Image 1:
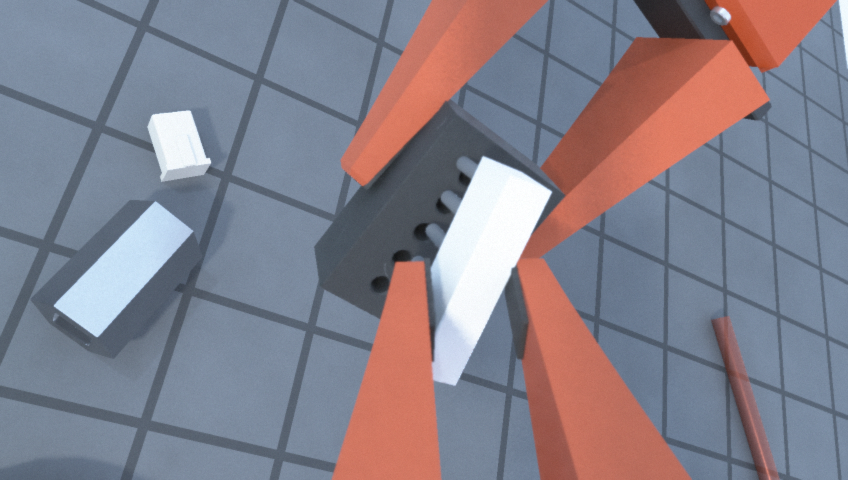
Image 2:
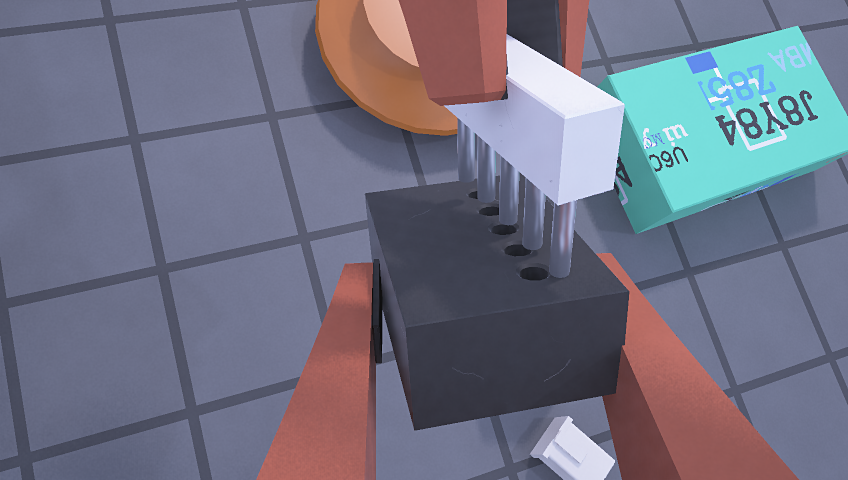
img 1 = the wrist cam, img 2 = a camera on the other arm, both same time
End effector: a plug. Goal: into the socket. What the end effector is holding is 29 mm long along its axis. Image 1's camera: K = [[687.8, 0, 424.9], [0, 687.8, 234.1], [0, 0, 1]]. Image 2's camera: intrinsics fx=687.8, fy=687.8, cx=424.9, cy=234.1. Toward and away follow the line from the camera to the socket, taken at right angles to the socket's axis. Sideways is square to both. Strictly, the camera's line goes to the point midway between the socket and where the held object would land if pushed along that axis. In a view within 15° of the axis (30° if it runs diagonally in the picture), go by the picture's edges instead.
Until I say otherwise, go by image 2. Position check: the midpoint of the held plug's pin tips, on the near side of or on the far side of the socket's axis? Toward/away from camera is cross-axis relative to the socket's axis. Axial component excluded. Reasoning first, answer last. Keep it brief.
Image 2: leading end at (508, 220), socket at (503, 227)
Image 1: leading end at (432, 230), socket at (424, 233)
Let g be the gap along the axis, d the offset away from image 2's camera, and s the offset to the right in image 2
s ≈ 0.8 mm
In image 2 it looks 1.3 mm out along the axis: 0.89 g + 0.45 d = 1.3
In image 1 it looks 1.9 mm across the axis (right is positive): -0.98 d - 0.22 s = 1.9
Solving: g = 2.5 mm, d = -2.1 mm
Answer: near side
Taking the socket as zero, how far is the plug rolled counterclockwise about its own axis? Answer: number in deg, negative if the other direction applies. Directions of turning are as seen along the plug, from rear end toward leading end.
+12
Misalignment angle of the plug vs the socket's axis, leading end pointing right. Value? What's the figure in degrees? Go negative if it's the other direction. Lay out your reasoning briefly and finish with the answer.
Leading end at (508, 220)
20 mm back along its center line: (511, 113)
If it were straight, that would be at (507, 106)
The difference has a component of 4.1 px right
At about 6.41 px/mm, that's 4.1 / 6.41 = 0.6 mm
Its rear end leans asin(0.6 / 20) = 2° that way, so its leading end points left
Answer: -2
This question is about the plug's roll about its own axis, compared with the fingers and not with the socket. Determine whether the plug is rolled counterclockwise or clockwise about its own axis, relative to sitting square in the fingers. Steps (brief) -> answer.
Across its leading end, its midline runs from (500, 222) to (515, 217)
Square in the fingers, that would run from (502, 224) to (513, 216)
So it's rolled about 26° clockwise
Answer: clockwise
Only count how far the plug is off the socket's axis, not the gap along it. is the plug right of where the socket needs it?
yes
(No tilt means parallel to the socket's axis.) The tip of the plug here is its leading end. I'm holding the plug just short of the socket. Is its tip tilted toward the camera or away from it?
Away from the camera.
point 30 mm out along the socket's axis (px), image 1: (458, 307)
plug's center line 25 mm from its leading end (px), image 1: (474, 277)
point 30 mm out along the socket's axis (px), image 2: (502, 56)
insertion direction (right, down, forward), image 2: [0.06, 0.89, 0.45]
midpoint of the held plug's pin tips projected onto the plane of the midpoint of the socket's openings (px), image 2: (508, 233)
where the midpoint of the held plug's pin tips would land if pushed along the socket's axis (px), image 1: (430, 225)
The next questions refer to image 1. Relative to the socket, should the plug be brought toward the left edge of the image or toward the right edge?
It should be brought toward the left edge.
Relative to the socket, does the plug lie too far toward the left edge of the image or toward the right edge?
It lies too far toward the right edge.
